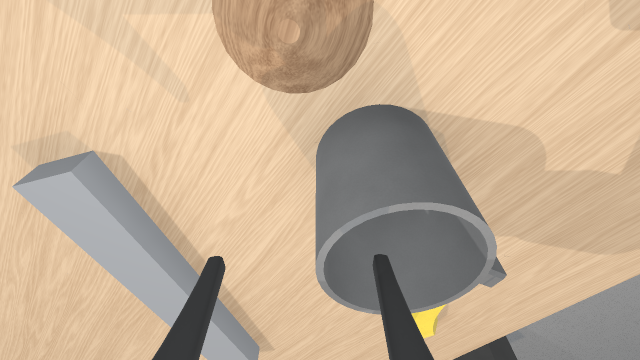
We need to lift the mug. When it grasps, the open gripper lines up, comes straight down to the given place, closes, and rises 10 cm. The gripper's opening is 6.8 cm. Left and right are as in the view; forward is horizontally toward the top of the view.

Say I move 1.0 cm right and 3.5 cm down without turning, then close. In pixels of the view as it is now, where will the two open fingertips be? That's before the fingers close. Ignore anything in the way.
[258, 209] and [382, 207]

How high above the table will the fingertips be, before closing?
4.1 cm

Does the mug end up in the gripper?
Yes

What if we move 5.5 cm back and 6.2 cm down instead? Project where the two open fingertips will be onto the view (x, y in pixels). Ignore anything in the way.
[259, 240] and [352, 239]

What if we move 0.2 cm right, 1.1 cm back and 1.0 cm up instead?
[228, 295] and [379, 293]

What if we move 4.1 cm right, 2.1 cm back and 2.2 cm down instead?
[314, 253] and [436, 251]

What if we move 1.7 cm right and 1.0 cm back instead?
[263, 275] and [405, 273]
